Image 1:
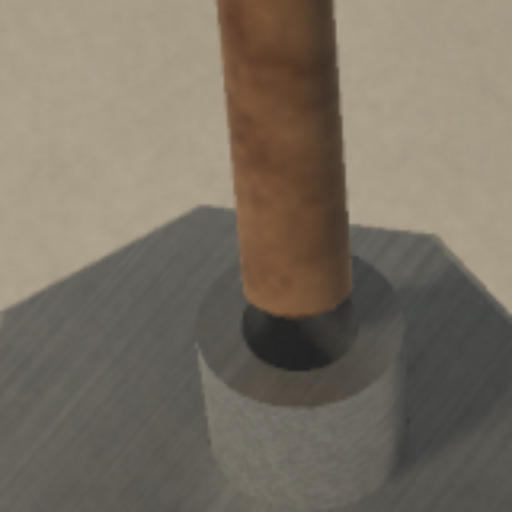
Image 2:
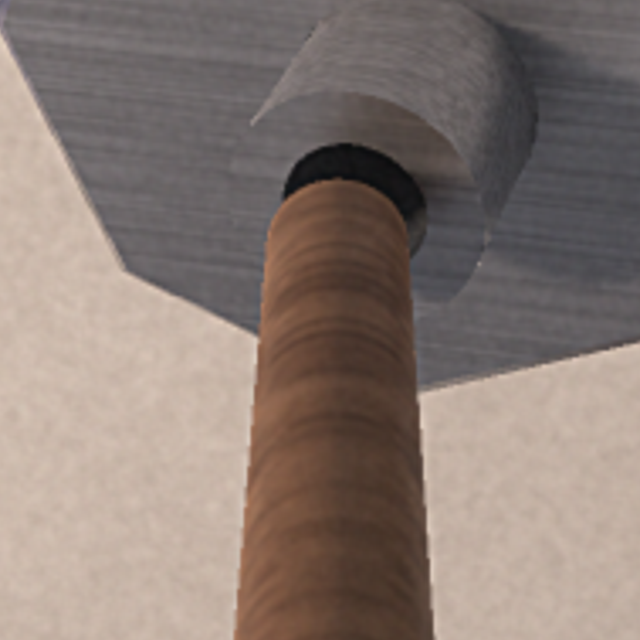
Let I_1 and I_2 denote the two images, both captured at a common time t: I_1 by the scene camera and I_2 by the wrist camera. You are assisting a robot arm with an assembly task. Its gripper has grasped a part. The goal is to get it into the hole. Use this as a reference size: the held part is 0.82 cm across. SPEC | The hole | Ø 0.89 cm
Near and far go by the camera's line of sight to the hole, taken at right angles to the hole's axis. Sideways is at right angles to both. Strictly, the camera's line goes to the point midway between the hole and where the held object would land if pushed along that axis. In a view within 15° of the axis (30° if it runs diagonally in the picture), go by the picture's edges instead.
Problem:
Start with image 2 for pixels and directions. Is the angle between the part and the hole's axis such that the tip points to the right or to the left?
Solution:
Left
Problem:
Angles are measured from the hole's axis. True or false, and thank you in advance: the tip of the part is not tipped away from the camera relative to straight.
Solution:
False
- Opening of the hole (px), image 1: [300, 324]
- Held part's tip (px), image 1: [298, 295]
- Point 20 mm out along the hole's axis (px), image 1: [284, 147]
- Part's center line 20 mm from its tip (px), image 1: [279, 50]
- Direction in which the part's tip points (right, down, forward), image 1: [-0.02, 0.77, 0.64]
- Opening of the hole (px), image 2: [355, 210]
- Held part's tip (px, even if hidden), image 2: [337, 242]
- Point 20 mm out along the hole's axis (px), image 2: [246, 400]
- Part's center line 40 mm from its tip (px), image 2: [335, 548]
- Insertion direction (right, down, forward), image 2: [0.22, -0.43, 0.88]
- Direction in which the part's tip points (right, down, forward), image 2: [-0.07, -0.24, 0.97]
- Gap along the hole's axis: 3.6 mm
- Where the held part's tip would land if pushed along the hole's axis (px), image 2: [355, 211]
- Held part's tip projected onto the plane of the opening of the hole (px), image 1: [301, 325]
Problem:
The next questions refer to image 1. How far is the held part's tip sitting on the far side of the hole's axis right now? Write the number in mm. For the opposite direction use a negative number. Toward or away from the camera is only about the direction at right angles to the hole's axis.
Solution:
-0.1
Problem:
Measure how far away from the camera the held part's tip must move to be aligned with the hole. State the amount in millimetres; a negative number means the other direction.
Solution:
+0.1
